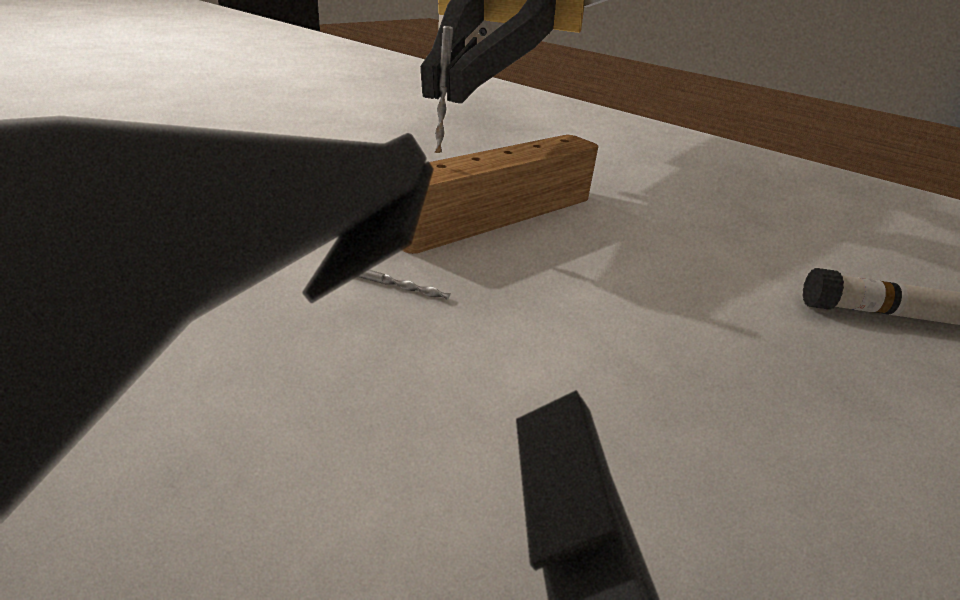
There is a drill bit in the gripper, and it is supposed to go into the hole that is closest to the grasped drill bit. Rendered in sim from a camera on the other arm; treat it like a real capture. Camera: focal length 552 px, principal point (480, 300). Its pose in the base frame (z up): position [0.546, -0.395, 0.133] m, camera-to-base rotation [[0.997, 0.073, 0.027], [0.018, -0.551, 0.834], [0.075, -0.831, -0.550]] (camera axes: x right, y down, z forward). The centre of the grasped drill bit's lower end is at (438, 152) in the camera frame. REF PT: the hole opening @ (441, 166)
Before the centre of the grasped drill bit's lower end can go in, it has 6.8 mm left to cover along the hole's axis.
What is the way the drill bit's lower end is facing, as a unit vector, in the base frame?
[-0.04, -0.03, -1.00]
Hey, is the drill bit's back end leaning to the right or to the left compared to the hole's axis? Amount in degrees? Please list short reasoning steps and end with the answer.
Lower end at (438, 152)
50 mm back along its center line: (446, 43)
If it were straight, that would be at (442, 43)
The difference has a component of 4.9 px to the right
At about 2.22 px/mm, that's 4.9 / 2.22 = 2.2 mm
Its back end leans asin(2.2 / 50) = 3° that way, so its lower end points to the left
Final answer: 3° right
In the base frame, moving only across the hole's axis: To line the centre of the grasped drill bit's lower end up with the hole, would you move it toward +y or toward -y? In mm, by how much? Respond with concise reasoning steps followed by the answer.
Move to the right ≈ 1.9 mm, along [1.00, 0.07, 0.00]
Move further from the camera ≈ -1.1 mm, along [-0.07, 1.00, 0.00]
y: 1.9 × 0.07 + -1.1 × 1.0 = -1.0 mm
Final answer: 1.0 mm -y
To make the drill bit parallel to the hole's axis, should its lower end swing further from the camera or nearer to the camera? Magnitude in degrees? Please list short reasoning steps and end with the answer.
If it were straight, the drill bit would be seen about 71° from end-on
It's seen about 73° from end-on
Its back end leans 73 - 71 = 2° further from the camera, so its lower end points nearer to the camera
Final answer: 2° further
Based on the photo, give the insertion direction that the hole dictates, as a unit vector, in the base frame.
[0.00, 0.00, -1.00]
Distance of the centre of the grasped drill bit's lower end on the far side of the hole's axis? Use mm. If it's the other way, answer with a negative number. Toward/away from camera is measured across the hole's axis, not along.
1.1
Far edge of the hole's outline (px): (441, 164)
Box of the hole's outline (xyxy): [436, 164, 446, 168]
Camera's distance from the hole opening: 28.8 cm
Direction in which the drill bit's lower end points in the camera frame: [-0.12, 0.84, 0.52]
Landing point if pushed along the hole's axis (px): (437, 165)
